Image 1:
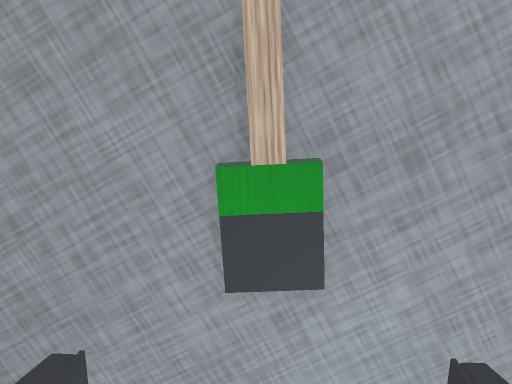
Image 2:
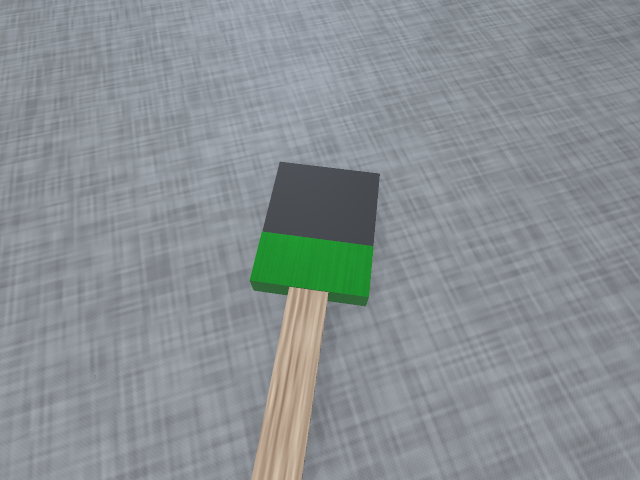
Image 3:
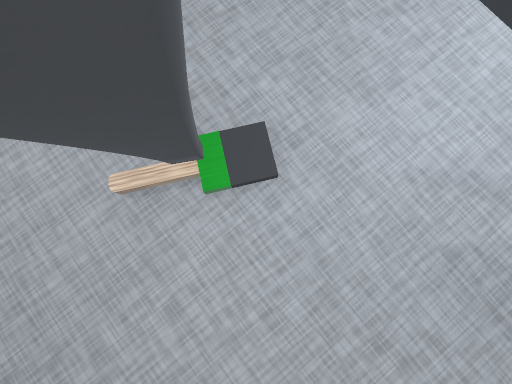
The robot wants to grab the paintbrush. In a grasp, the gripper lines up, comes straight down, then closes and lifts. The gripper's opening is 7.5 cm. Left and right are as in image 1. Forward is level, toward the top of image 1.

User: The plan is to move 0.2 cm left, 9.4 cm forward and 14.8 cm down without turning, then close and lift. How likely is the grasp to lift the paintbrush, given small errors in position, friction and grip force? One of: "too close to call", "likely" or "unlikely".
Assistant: likely
